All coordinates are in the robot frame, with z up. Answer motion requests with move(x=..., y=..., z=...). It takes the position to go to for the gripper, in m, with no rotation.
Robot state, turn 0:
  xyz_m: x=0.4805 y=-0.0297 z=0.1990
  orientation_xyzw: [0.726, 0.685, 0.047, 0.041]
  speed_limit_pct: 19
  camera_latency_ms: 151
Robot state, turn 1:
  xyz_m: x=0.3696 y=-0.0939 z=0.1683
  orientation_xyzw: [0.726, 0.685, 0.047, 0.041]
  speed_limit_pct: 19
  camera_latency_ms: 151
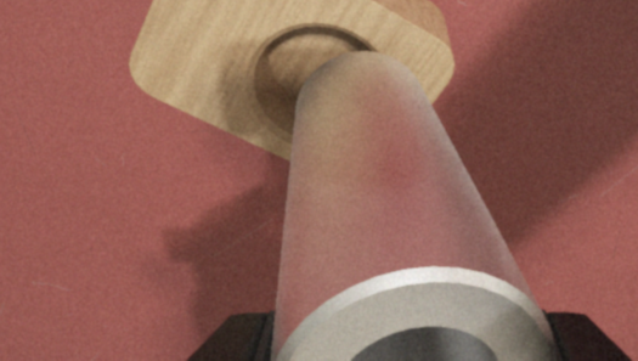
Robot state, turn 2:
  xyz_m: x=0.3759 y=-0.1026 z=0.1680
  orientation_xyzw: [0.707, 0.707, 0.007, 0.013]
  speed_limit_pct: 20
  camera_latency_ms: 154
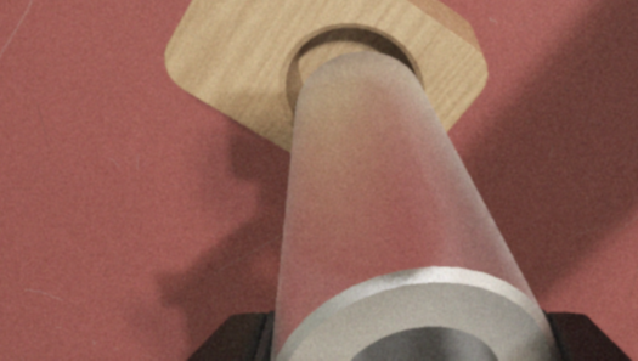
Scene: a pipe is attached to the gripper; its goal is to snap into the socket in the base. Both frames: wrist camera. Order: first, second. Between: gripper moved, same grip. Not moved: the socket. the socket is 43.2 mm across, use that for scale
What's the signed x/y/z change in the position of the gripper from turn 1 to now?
x=0.0063 y=-0.0087 z=-0.0003
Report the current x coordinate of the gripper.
0.3759
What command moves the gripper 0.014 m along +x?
move(x=0.3899, y=-0.1026, z=0.1680)
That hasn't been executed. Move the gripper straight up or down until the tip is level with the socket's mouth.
move(x=0.3759, y=-0.1026, z=0.1568)
